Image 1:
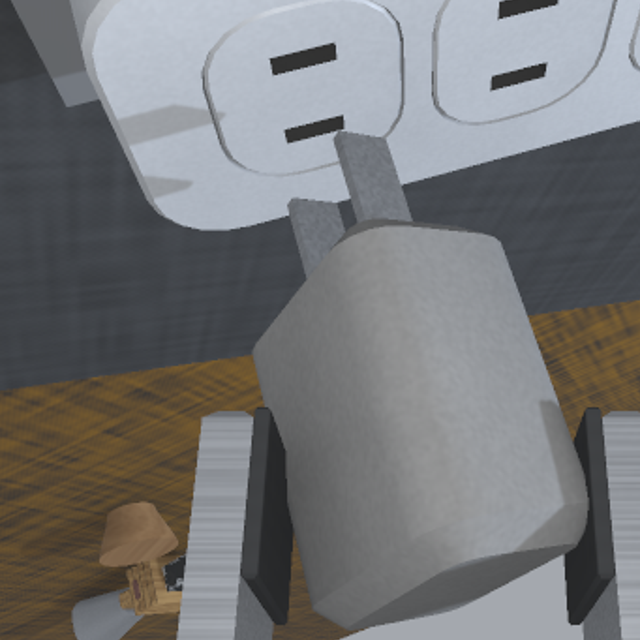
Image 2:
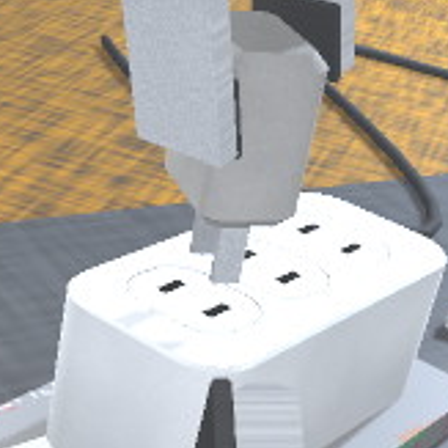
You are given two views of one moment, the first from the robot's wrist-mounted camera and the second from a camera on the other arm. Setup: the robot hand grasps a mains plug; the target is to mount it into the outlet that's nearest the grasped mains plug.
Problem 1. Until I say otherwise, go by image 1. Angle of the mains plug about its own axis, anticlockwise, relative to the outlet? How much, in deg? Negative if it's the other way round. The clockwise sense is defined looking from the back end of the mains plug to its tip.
-32
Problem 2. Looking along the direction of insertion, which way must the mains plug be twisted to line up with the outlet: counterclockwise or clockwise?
counterclockwise
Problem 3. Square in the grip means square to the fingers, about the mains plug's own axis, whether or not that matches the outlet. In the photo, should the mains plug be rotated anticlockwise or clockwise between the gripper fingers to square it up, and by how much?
It should be rotated 32° anticlockwise between the fingers.
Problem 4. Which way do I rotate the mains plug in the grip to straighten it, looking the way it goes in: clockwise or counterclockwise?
counterclockwise
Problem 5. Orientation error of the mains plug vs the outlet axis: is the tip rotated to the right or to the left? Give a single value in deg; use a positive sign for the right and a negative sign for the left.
2
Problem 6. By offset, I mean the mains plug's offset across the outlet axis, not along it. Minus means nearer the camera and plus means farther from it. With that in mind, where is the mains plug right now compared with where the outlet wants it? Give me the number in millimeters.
+3.1 mm
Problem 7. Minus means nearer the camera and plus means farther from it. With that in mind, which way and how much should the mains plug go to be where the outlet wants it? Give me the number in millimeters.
-3.1 mm
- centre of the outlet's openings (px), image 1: (309, 96)
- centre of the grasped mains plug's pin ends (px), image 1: (334, 170)
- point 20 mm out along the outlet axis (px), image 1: (357, 233)
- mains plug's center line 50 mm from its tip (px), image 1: (452, 573)
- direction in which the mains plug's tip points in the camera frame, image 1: [-0.27, -0.89, 0.37]
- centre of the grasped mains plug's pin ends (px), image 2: (213, 267)
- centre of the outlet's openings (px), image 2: (193, 298)
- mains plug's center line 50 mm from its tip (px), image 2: (256, 39)
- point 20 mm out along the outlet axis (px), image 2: (211, 215)
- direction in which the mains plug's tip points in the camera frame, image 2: [-0.10, 0.84, 0.54]
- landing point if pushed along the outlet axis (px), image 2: (205, 303)
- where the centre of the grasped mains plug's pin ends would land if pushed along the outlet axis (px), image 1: (314, 112)
